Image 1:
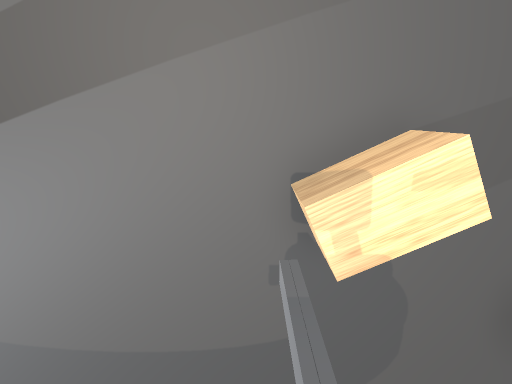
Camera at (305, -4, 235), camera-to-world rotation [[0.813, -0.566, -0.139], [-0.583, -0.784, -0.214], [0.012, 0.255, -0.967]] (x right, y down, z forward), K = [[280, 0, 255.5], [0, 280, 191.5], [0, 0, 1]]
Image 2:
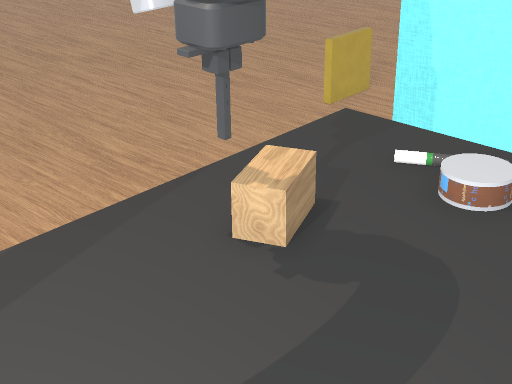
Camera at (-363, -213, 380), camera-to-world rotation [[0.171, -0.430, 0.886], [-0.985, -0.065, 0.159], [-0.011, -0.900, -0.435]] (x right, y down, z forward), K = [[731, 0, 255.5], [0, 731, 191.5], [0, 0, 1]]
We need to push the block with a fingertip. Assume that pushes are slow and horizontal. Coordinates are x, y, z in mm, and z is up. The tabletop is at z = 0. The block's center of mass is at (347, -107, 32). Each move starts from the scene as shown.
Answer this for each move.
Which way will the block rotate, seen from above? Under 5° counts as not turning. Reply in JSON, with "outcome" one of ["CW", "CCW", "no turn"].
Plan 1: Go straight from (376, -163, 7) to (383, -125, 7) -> {"outcome": "CCW"}
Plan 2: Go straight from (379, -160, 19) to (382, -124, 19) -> {"outcome": "CCW"}
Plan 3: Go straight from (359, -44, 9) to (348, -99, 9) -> {"outcome": "no turn"}
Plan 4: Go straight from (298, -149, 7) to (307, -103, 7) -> {"outcome": "CW"}
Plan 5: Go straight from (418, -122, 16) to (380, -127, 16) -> {"outcome": "CW"}
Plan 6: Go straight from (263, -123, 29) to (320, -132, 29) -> {"outcome": "CCW"}
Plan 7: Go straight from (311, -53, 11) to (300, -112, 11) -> {"outcome": "CCW"}
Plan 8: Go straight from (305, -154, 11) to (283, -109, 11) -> {"outcome": "CW"}
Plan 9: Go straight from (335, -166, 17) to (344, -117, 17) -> {"outcome": "no turn"}
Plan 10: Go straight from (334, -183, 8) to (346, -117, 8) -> {"outcome": "no turn"}
